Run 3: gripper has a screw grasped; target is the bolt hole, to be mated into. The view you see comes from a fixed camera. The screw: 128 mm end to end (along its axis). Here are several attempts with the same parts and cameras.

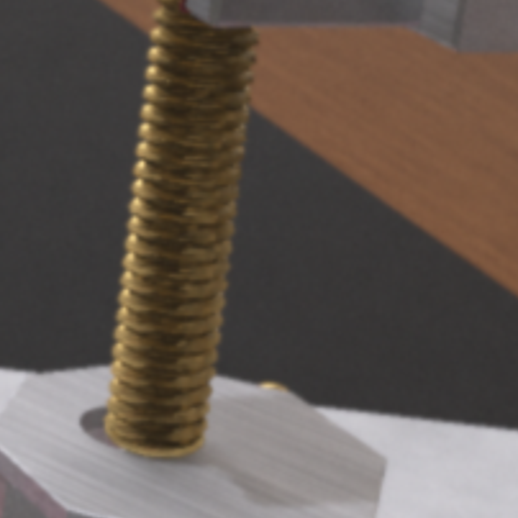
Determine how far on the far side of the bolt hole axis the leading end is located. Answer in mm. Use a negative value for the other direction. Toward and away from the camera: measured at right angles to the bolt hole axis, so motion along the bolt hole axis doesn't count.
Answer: -3
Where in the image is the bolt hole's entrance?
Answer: [131, 428]
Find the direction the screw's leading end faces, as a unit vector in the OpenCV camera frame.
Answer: [-0.09, 0.95, 0.30]

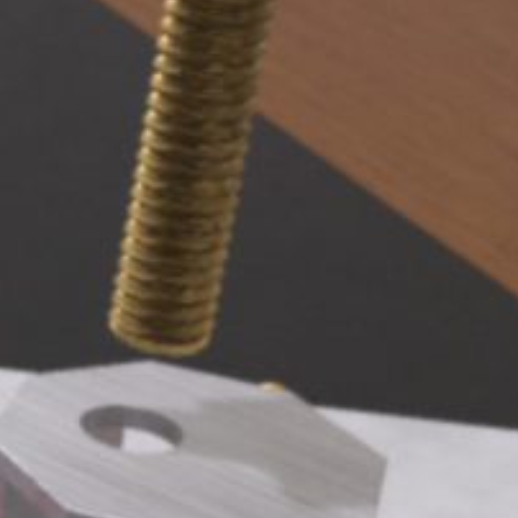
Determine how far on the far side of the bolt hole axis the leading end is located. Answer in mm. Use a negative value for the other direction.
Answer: 1
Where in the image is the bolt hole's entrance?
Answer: [131, 428]
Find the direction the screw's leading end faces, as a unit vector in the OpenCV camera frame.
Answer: [-0.14, 0.93, 0.34]

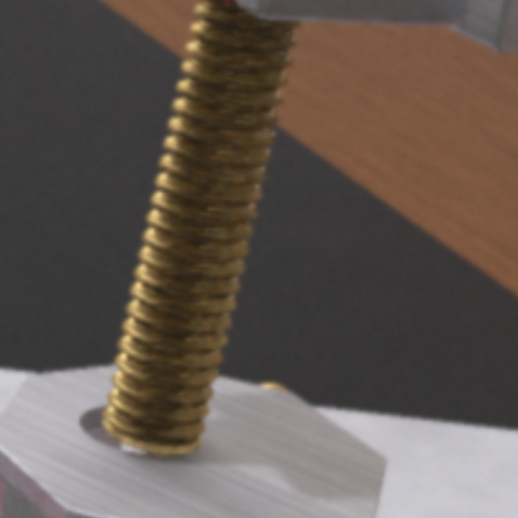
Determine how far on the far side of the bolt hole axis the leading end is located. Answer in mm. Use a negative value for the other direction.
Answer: -3
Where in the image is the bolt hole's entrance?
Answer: [131, 428]
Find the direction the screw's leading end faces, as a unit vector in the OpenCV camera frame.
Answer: [-0.19, 0.95, 0.25]

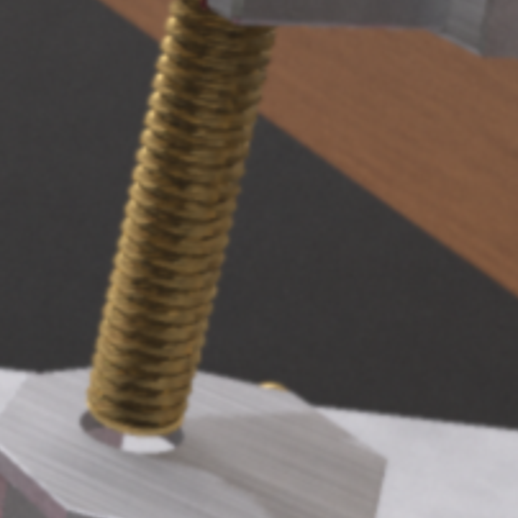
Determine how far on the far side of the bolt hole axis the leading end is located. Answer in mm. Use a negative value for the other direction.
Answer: 0
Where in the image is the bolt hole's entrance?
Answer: [131, 428]
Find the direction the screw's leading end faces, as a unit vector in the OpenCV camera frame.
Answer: [-0.16, 0.90, 0.41]

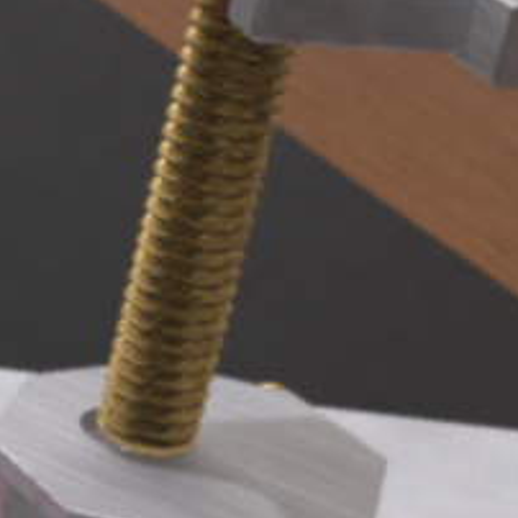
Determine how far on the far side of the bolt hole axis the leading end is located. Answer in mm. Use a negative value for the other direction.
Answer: -5
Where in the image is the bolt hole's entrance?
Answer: [131, 428]
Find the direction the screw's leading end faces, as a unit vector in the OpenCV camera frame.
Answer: [-0.18, 0.91, 0.36]

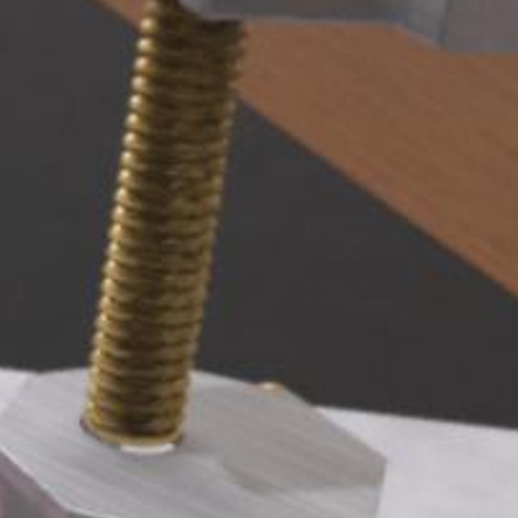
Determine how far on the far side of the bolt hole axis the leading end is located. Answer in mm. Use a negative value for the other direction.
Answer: 0
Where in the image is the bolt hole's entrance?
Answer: [131, 428]
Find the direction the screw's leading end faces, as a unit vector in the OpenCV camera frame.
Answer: [-0.12, 0.95, 0.29]

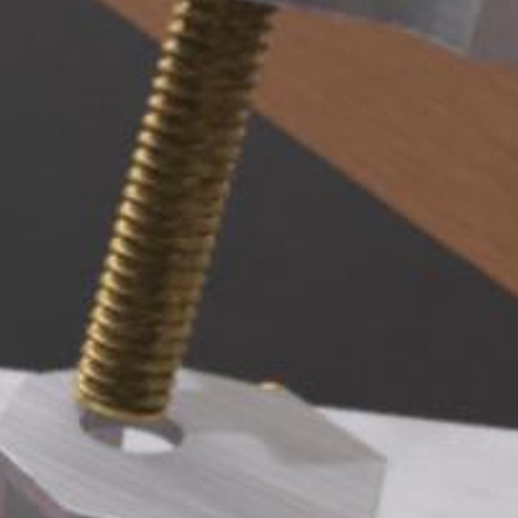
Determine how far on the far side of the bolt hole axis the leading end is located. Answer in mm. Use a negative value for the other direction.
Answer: 7
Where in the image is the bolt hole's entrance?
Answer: [131, 428]
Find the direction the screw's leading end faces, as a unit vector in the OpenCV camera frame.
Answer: [-0.24, 0.94, 0.23]

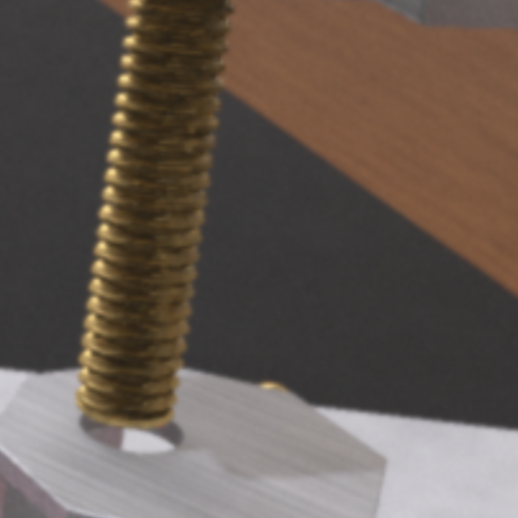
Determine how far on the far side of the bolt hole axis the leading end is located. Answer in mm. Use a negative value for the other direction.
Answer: -1
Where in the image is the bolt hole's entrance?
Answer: [131, 428]
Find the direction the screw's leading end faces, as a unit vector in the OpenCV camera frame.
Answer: [-0.12, 0.96, 0.24]
